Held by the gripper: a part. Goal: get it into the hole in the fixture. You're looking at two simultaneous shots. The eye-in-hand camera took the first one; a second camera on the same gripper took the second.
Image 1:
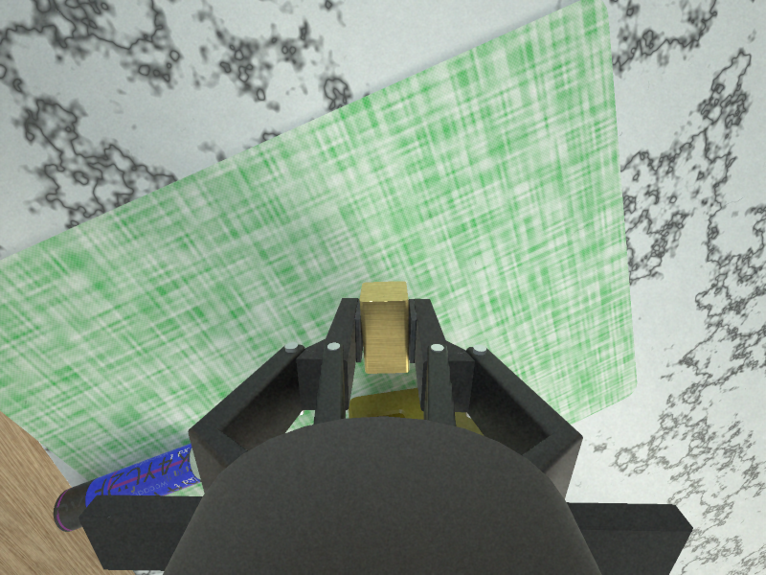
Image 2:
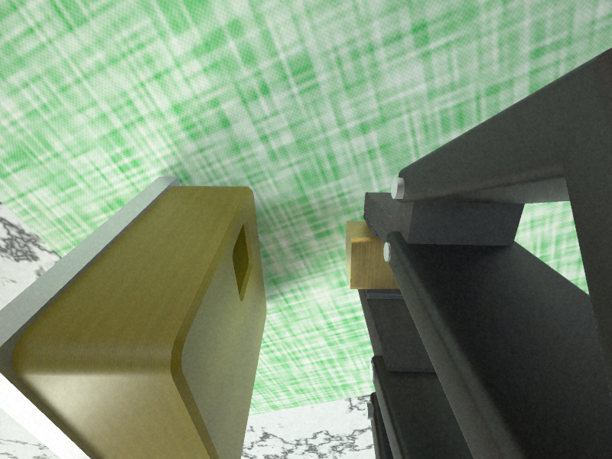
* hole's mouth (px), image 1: (388, 428)
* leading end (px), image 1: (387, 359)
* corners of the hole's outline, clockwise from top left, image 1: (364, 416), (403, 410), (414, 440), (371, 448)
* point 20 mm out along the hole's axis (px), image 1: (388, 397)
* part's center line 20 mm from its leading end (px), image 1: (385, 324)
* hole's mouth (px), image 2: (244, 259)
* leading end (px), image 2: (348, 253)
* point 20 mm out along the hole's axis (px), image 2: (297, 259)
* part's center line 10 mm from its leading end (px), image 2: (374, 253)
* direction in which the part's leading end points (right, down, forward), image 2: [-1.00, 0.02, 0.05]
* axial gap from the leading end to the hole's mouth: 39.5 mm
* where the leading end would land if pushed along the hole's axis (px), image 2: (246, 252)
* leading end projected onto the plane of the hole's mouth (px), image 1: (387, 421)

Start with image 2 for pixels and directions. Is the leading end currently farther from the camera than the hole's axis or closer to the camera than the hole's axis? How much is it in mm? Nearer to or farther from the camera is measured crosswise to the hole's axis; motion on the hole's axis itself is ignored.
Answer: 3.8 mm farther

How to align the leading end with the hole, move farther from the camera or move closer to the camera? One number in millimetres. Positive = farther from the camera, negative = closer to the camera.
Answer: -3.8

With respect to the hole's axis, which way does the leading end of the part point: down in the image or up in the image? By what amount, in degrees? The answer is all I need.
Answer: 1.4° down

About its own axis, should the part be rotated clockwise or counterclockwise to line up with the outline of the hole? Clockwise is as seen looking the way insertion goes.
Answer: counterclockwise

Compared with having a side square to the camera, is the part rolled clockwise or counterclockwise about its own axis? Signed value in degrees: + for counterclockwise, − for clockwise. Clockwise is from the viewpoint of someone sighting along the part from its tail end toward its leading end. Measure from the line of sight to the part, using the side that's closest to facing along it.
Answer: 25.3

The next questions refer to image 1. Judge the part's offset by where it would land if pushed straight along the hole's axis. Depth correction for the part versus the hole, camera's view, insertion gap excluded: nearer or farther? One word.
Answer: nearer

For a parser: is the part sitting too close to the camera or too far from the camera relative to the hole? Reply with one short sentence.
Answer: It is too far from the camera.
